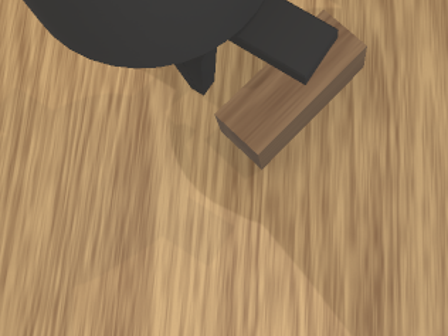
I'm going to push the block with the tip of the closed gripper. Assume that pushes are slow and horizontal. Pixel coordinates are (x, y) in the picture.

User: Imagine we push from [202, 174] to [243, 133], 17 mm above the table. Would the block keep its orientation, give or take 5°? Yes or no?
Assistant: Yes
